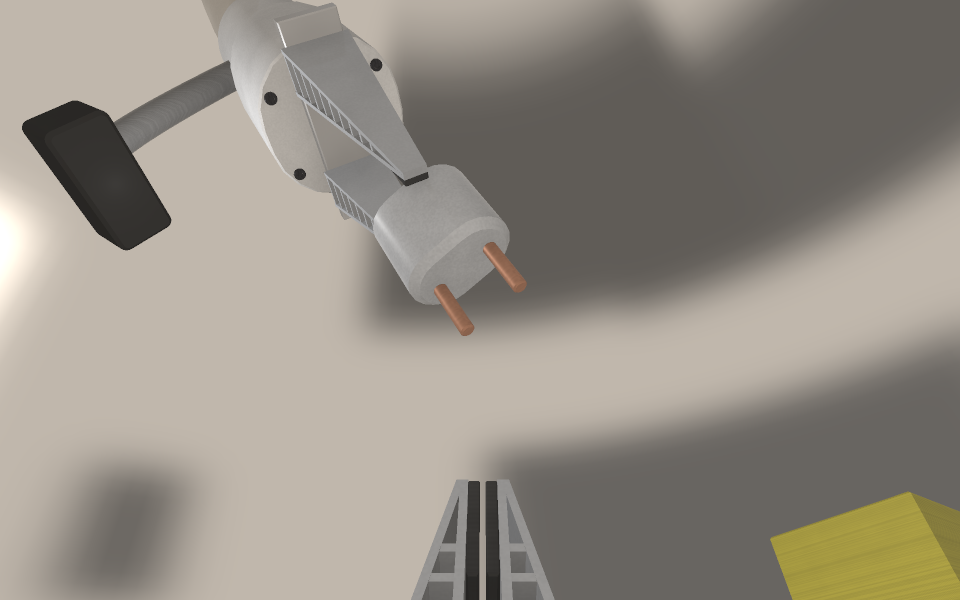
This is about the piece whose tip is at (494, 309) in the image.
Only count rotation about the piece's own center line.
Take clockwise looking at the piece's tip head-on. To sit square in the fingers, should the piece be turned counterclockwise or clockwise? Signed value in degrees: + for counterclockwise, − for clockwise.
-27
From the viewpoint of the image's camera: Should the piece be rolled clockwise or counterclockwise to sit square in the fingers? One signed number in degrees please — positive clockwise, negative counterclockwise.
27
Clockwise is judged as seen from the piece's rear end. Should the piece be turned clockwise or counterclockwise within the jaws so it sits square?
Counterclockwise
